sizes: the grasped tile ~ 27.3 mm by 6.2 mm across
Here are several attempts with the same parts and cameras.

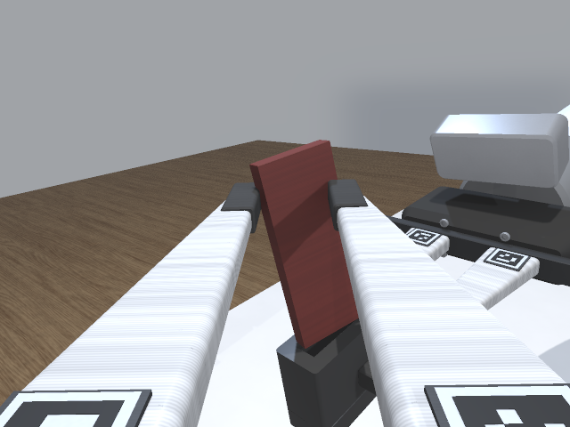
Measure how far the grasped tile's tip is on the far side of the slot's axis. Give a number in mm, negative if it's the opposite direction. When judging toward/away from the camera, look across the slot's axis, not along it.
-0.1

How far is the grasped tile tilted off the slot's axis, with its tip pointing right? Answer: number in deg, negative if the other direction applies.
5
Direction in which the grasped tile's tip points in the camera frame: [0.23, 0.92, 0.33]

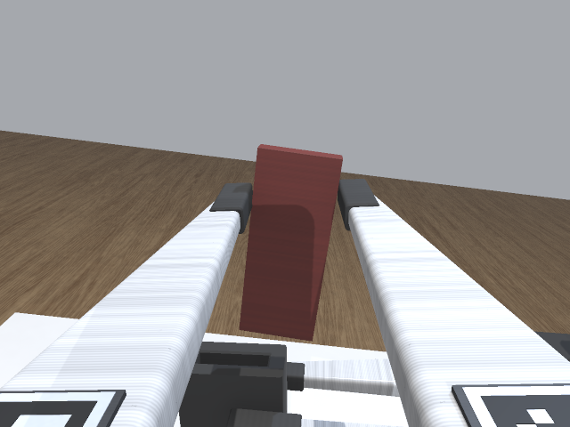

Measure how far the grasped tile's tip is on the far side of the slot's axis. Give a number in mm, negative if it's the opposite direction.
-3.9

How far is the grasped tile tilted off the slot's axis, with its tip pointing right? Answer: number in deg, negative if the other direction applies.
-8
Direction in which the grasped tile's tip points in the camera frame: [-0.12, 0.94, 0.33]

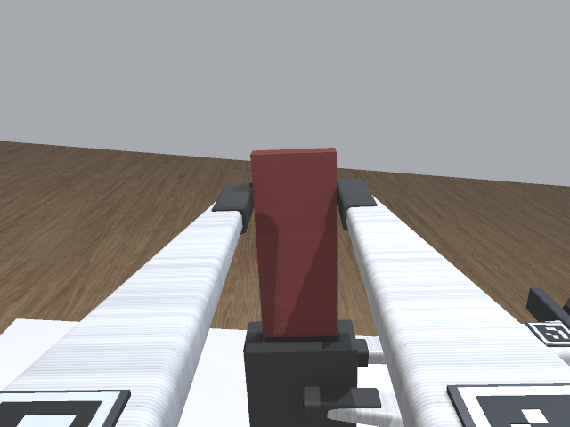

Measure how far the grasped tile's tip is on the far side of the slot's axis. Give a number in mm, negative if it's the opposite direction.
0.0

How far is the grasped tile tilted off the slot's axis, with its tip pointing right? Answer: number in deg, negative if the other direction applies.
0
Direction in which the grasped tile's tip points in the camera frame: [0.04, 0.94, 0.33]

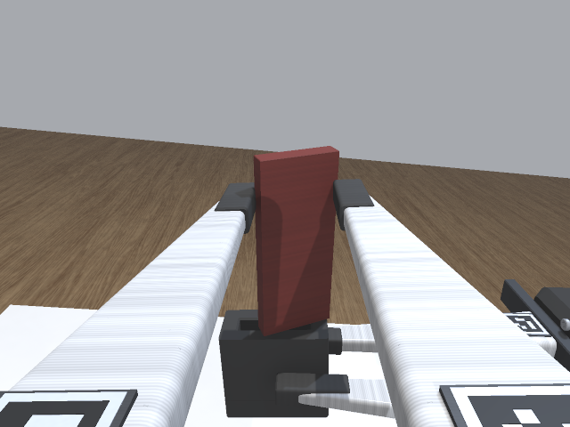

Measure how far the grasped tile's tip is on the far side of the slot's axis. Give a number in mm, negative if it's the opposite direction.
-0.5

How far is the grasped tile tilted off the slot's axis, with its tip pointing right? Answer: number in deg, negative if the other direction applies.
-2
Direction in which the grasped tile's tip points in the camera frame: [0.00, 0.90, 0.44]

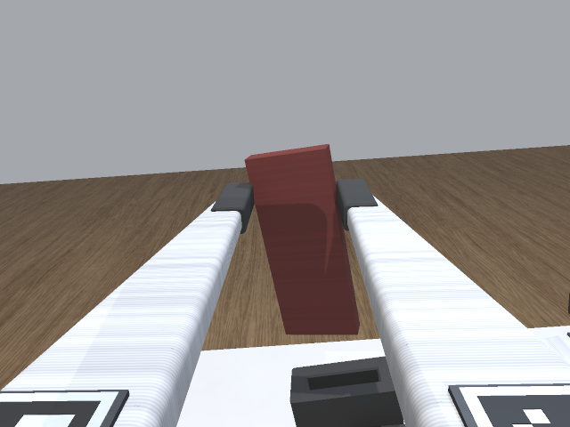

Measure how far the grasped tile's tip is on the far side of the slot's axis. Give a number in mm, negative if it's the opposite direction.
-0.6

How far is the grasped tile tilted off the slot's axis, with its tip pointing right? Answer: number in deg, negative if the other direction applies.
0
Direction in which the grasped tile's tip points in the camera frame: [0.20, 0.93, 0.32]

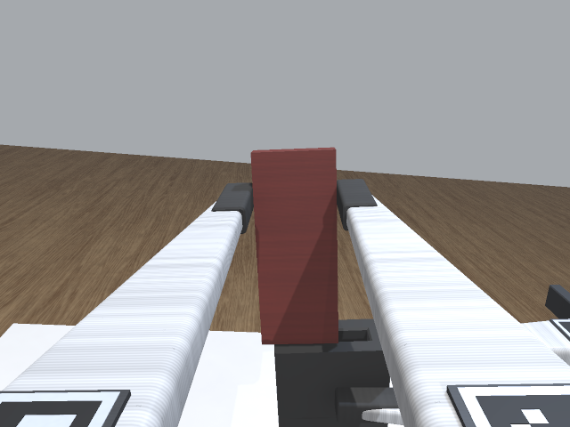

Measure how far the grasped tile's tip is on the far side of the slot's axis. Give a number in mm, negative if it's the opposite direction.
-3.3

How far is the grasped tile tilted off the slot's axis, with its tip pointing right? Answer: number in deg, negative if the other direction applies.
0
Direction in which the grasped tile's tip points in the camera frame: [0.04, 0.97, 0.23]

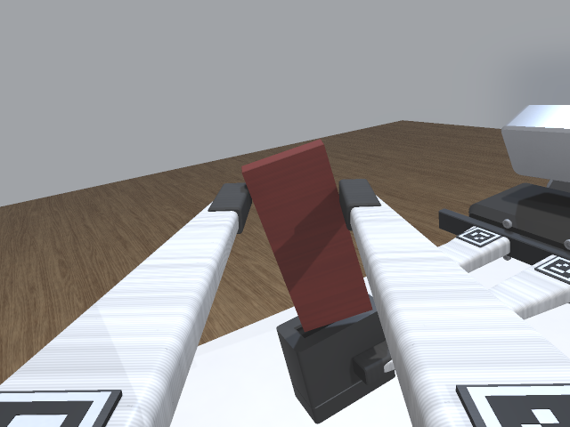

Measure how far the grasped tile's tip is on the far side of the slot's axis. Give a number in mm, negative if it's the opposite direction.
-5.9

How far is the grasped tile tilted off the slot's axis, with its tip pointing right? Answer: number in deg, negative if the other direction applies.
6
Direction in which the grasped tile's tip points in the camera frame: [0.31, 0.85, 0.43]

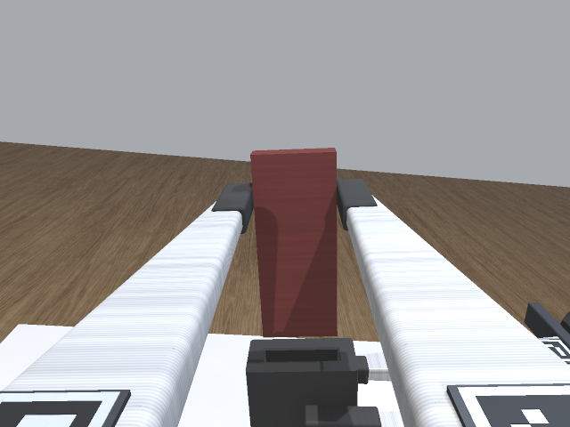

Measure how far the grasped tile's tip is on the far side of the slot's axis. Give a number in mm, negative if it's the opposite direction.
-0.1

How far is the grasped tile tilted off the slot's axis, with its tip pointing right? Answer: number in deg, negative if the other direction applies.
0
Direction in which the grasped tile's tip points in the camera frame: [0.04, 0.94, 0.33]
